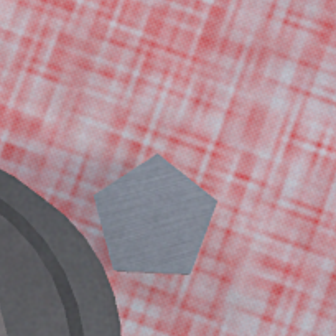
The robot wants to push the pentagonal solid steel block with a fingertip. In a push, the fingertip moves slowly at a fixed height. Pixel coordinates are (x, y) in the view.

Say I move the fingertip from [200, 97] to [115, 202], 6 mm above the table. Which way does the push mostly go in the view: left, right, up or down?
down

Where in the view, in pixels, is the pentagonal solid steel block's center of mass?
[155, 222]

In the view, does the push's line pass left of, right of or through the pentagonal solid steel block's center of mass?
Left of it

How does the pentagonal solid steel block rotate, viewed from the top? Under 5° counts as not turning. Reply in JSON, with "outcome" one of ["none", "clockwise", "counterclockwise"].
{"outcome": "counterclockwise"}
